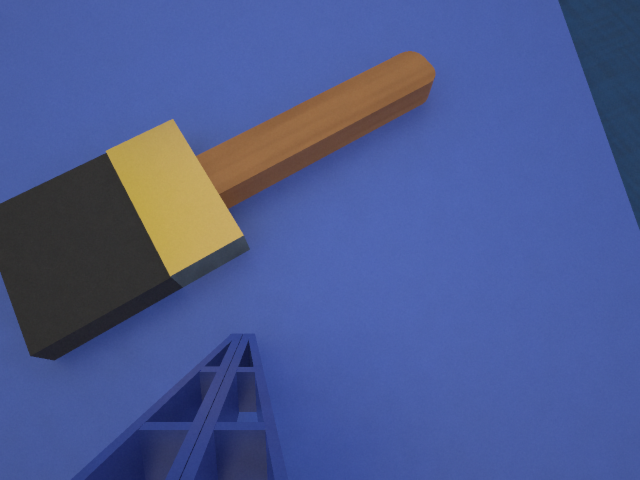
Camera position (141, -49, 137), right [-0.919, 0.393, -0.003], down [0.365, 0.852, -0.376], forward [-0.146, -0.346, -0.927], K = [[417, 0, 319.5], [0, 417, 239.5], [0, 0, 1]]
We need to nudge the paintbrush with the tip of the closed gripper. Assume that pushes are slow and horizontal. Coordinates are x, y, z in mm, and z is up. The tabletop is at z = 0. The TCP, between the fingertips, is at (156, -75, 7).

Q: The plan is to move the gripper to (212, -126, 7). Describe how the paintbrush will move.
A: It slides, and turns clockwise by about 20° (seen from above).

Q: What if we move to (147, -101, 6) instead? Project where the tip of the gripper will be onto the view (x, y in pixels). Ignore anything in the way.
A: (244, 263)
